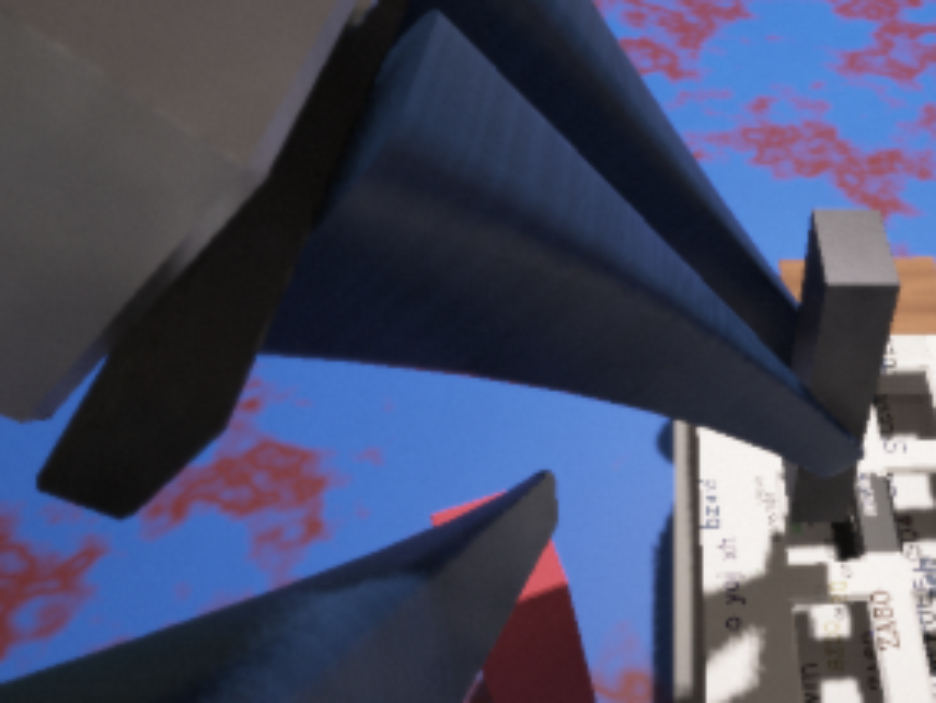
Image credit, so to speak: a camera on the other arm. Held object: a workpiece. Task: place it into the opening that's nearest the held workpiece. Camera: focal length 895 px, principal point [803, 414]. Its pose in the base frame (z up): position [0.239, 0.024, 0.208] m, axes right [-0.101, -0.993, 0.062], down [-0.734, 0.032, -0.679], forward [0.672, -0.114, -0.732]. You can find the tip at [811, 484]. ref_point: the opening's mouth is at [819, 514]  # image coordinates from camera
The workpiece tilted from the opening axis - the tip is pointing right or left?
left

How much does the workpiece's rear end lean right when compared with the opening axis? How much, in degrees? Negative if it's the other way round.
2

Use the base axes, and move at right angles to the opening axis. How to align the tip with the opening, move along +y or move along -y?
-y

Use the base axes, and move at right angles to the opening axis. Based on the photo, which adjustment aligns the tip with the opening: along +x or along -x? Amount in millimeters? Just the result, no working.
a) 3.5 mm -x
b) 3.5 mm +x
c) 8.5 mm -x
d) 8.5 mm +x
b

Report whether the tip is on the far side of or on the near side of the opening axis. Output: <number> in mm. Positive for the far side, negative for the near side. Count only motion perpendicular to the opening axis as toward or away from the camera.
-4.0

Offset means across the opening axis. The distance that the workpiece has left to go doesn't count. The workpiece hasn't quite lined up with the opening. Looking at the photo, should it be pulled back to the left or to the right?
It should be pulled back to the right.

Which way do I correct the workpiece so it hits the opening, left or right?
right

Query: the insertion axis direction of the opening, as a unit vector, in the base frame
[0.00, 0.00, -1.00]

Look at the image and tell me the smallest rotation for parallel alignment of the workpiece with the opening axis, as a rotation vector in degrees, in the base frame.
[-2, 1, 0]

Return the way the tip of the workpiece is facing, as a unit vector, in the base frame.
[0.01, 0.04, -1.00]

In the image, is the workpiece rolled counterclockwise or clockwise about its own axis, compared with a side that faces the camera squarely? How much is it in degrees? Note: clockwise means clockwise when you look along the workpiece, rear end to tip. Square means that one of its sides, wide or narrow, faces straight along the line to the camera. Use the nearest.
15° counterclockwise
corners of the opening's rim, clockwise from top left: [779, 474], [846, 472], [861, 557], [788, 561]
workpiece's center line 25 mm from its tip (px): [828, 391]
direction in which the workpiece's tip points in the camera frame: [-0.10, 0.67, 0.73]
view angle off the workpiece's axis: 39°
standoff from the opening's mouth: 14.5 mm
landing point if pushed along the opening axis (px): [806, 529]
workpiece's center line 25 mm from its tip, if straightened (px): [822, 390]
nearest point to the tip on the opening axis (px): [824, 469]
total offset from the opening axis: 4.6 mm
